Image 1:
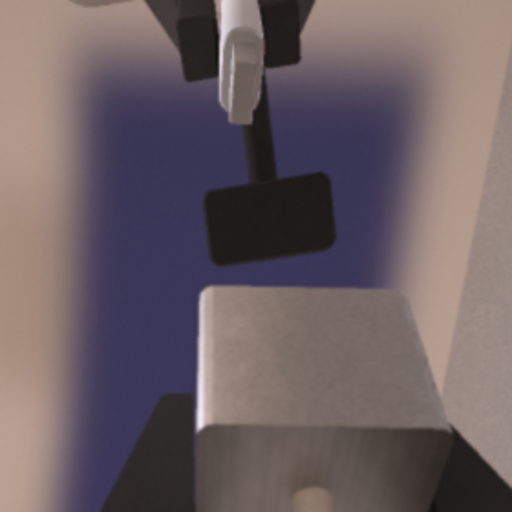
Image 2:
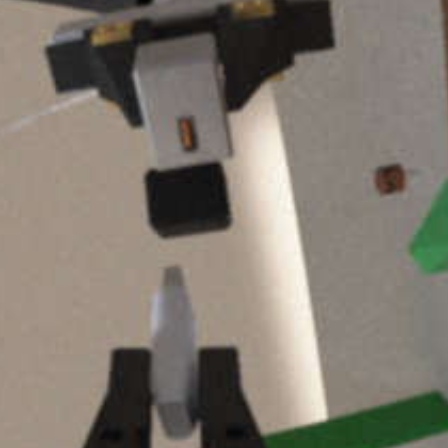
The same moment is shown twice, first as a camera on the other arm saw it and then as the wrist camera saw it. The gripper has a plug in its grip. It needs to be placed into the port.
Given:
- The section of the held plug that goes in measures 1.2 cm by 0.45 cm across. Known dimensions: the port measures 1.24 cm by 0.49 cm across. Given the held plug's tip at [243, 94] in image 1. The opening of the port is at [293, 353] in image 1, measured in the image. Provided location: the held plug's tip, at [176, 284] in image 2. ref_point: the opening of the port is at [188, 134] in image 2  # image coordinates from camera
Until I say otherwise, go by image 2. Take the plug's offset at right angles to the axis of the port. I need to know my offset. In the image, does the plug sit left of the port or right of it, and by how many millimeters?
Left of it, 3.9 mm
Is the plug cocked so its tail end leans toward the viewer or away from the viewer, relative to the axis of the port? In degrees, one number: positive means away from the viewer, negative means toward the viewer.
0
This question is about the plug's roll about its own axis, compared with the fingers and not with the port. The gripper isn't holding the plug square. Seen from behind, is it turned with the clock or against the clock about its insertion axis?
It's turned against the clock.
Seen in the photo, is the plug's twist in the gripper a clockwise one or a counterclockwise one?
It's a counterclockwise twist.
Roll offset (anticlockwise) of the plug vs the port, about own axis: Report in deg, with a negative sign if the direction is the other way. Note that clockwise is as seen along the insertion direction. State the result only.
1
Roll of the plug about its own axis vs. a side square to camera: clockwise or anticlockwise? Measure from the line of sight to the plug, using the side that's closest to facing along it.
Anticlockwise
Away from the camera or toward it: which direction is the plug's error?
Away from the camera.
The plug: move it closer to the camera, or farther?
Closer
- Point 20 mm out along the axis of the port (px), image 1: [284, 278]
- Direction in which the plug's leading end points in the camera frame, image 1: [-0.03, 0.70, -0.71]
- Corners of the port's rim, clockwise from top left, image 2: [177, 119], [192, 116], [198, 149], [184, 152]
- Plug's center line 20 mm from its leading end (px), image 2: [175, 332]
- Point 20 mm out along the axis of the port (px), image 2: [189, 160]
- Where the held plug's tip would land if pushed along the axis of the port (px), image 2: [177, 170]
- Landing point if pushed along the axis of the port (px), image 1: [256, 279]
